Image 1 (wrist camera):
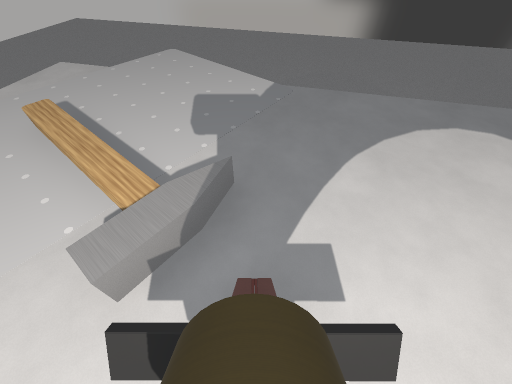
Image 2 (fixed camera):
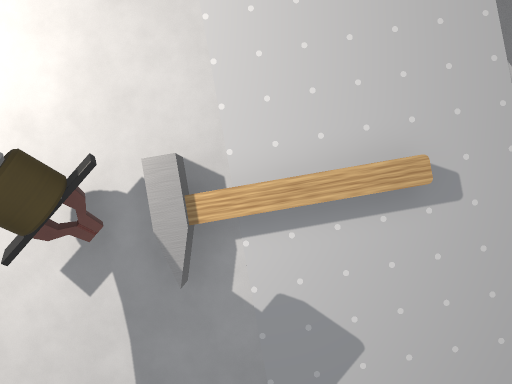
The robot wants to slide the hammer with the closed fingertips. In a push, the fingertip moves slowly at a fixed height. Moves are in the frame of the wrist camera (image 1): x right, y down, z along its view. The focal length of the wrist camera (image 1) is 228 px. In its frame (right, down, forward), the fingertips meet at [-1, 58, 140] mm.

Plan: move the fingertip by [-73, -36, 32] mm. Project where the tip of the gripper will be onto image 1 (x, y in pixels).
[158, 220]

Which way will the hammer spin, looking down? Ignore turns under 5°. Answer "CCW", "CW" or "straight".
straight

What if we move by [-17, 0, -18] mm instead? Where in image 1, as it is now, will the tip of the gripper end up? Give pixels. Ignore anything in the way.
[223, 299]

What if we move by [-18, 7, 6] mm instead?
[226, 293]

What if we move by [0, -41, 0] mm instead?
[254, 220]

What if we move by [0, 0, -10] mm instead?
[254, 293]

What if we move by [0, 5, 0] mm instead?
[254, 294]
